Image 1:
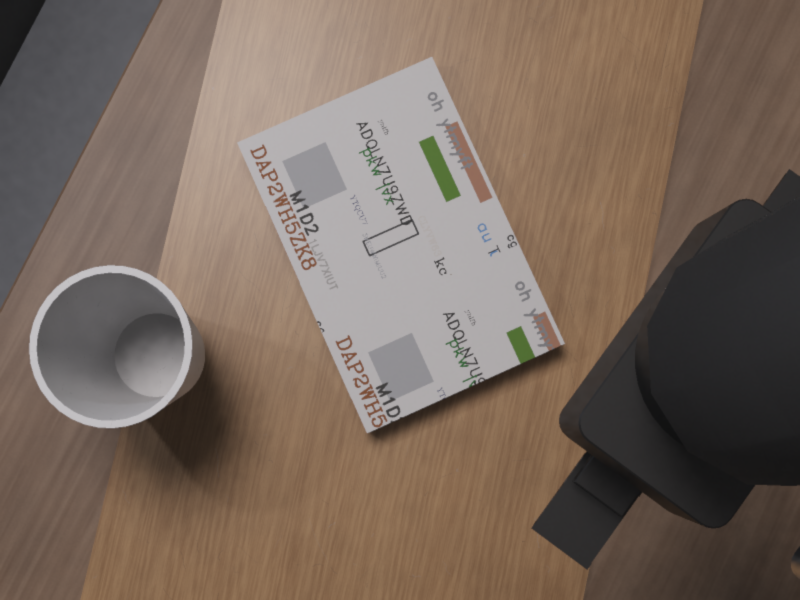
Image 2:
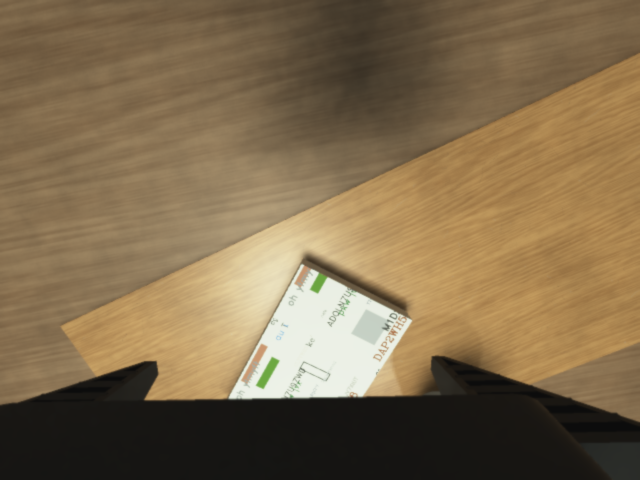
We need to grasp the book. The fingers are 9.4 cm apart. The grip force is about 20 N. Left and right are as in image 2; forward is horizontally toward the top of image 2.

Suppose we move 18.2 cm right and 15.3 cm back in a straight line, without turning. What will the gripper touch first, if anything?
Nothing
